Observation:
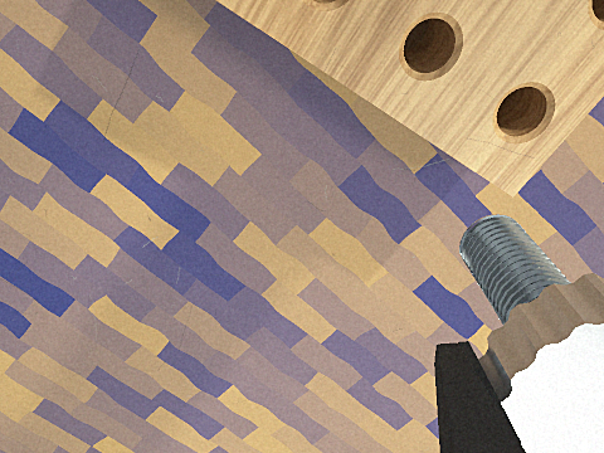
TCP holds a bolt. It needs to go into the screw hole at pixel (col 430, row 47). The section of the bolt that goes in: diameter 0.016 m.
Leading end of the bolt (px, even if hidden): (490, 241)
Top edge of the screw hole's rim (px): (435, 19)
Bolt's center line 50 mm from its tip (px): (566, 346)
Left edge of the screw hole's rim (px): (405, 47)
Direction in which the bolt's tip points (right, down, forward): [0.04, -0.58, 0.82]
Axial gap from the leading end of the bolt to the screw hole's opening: 83 mm
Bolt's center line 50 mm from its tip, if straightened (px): (567, 351)
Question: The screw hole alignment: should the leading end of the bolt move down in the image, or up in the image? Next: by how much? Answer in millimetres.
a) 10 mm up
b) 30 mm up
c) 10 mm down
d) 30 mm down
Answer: b
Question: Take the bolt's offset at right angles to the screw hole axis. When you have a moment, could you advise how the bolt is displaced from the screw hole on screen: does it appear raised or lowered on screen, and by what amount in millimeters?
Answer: Lowered, 30 mm
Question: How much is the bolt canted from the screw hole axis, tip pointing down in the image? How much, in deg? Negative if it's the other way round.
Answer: 1.3
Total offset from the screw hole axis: 30 mm
